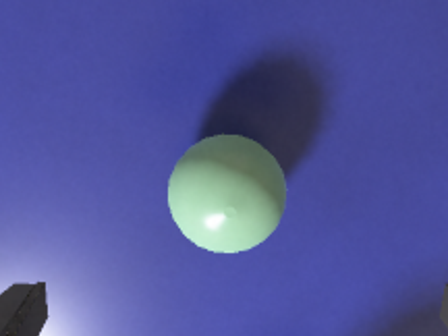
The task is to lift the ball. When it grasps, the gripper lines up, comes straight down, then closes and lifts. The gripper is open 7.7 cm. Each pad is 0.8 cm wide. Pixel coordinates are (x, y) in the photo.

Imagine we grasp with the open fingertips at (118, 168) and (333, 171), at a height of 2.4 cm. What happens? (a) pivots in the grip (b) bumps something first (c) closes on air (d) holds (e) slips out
d
